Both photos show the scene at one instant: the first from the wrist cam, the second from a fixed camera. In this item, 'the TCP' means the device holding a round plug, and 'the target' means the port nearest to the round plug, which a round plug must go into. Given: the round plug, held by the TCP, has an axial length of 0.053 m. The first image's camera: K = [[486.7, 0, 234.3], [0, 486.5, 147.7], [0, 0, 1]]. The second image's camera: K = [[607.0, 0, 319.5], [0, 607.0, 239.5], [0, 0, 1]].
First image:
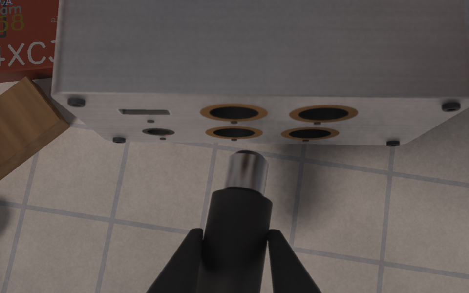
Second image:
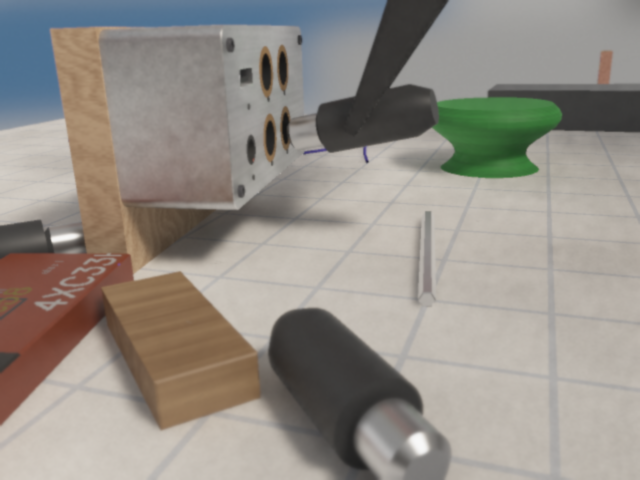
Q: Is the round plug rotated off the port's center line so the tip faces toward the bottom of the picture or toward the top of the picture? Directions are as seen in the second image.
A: Down
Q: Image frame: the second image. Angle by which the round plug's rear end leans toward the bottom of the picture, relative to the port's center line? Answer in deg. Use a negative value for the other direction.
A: -10
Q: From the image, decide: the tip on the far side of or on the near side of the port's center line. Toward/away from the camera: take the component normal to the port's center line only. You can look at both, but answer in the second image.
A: Far side
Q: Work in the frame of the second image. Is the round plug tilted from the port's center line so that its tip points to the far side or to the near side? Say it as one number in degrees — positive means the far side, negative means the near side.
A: 11
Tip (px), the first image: (249, 156)
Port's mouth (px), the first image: (234, 132)
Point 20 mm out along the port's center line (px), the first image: (233, 198)
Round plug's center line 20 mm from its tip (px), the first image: (238, 219)
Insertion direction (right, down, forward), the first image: [0.01, -0.98, 0.19]
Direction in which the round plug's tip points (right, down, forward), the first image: [0.16, -0.91, 0.39]
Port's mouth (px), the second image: (270, 138)
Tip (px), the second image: (292, 135)
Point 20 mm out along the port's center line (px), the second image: (324, 138)
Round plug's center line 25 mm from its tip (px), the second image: (355, 122)
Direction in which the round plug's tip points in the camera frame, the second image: [-0.91, 0.12, 0.39]
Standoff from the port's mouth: 0.0072 m
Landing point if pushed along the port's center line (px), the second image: (273, 135)
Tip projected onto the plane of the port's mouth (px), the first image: (249, 133)
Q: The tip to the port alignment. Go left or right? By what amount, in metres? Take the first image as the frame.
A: 0.0047 m left
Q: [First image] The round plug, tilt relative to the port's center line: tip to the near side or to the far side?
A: Far side
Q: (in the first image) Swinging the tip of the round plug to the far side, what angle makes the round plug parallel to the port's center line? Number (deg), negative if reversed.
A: -12
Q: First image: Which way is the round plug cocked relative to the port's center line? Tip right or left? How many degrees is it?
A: 9° right
